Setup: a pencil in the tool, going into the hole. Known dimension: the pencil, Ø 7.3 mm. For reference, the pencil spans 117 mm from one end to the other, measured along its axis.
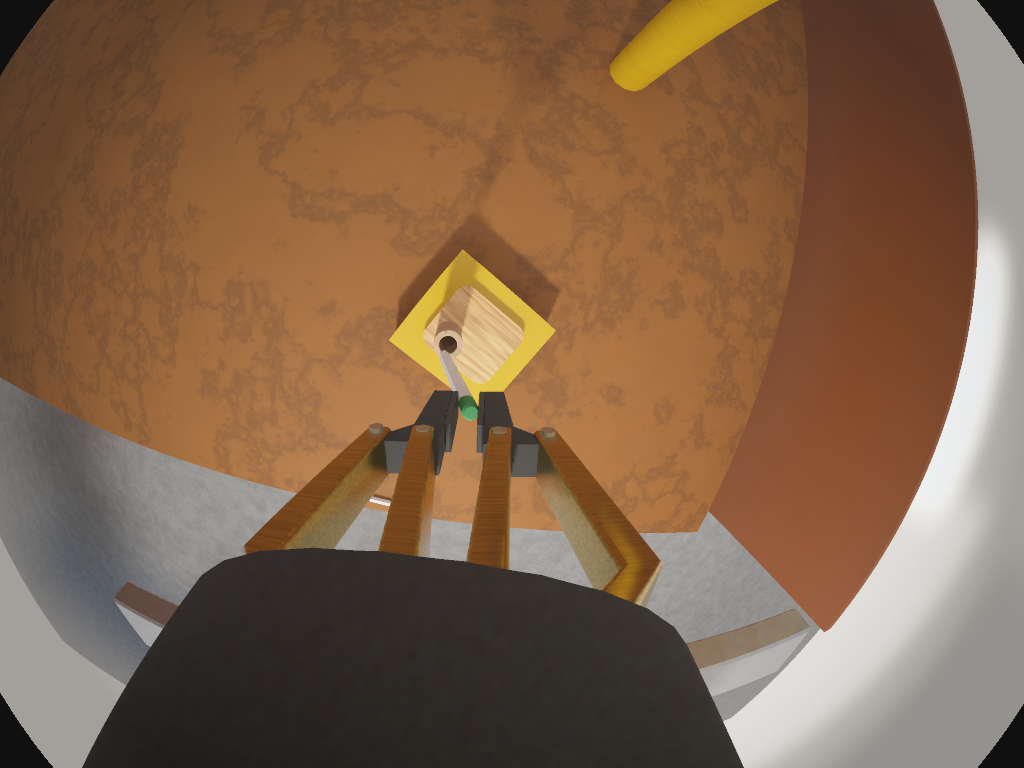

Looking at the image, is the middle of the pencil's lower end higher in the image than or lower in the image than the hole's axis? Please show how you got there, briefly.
Leading end at [441, 350], hole at [448, 344]
Gap along the axis ≈ 9.7 mm
Pushed straight in, it lands at [441, 347]
Its miss has a component of 2.1 px down in the image
Scale that way ≈ 1.38 px/mm
Offset = 2.1 / 1.38 = 1.5 mm
Answer: lower

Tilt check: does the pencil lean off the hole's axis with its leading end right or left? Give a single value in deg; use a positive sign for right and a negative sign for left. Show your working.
Leading end at [441, 350]
50 mm back along its center line: [450, 368]
If it were straight, that would be at [439, 368]
The difference has a component of 11.1 px right
At about 1.78 px/mm, that's 11.1 / 1.78 = 6.2 mm
Its back end leans asin(6.2 / 50) = 7° that way, so its leading end points left
Answer: -7

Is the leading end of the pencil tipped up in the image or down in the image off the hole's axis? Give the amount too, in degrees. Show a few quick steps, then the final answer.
Leading end at [441, 350]
50 mm back along its center line: [450, 368]
If it were straight, that would be at [439, 368]
The difference has a component of 1.1 px down in the image
At about 1.73 px/mm, that's 1.1 / 1.73 = 0.6 mm
Its back end leans asin(0.6 / 50) = 1° that way, so its leading end points up in the image
Answer: 1 degree up

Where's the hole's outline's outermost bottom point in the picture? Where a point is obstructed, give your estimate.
[448, 353]

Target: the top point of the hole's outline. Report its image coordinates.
[447, 335]

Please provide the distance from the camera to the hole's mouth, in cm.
26.8 cm

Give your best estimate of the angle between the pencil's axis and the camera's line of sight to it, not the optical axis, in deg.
13

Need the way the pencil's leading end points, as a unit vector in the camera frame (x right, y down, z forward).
[-0.29, -0.30, 0.91]

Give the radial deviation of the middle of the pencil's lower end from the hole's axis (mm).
4.7
